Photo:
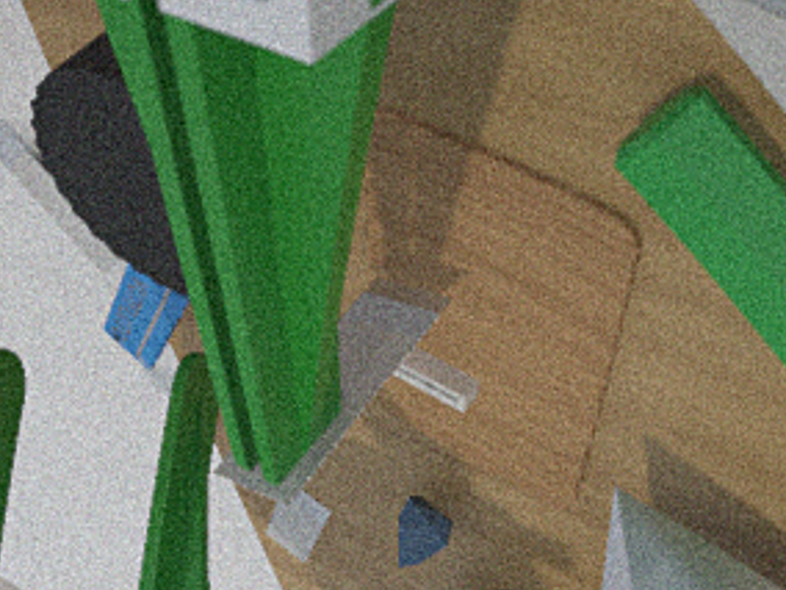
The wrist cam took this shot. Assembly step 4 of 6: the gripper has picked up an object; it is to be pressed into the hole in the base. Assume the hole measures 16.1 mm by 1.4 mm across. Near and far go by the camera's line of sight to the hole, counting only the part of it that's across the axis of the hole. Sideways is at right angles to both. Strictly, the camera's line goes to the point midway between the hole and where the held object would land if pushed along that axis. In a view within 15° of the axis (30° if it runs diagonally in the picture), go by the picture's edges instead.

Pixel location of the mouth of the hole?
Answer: [420, 381]

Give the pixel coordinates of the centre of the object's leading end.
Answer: [414, 288]

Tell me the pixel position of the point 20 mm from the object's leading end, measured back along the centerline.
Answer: [346, 369]

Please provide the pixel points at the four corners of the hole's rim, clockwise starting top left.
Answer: [385, 360], [456, 399], [456, 403], [385, 365]

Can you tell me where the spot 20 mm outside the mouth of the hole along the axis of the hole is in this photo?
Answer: [358, 454]

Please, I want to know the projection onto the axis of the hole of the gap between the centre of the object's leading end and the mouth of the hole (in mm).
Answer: 2.8

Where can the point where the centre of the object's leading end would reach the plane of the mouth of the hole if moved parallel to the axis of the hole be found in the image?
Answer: [423, 277]

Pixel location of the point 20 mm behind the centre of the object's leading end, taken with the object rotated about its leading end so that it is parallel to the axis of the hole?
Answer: [342, 365]

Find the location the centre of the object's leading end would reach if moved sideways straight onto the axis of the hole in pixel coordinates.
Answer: [412, 391]

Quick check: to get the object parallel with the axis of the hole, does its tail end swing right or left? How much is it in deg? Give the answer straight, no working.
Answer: 2° left

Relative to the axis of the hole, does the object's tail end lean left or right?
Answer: Right

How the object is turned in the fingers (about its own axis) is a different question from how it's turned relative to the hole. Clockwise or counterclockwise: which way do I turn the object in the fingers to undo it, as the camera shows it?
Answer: clockwise

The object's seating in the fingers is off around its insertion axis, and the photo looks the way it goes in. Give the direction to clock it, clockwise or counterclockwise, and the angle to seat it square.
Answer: clockwise, 14°

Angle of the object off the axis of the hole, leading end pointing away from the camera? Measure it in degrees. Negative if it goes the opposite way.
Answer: -1

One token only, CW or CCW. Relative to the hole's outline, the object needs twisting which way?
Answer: CW

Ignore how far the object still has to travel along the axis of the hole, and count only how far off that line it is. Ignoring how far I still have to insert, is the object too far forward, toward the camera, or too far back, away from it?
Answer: It's too far forward.

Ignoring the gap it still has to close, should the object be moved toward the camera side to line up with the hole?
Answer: No
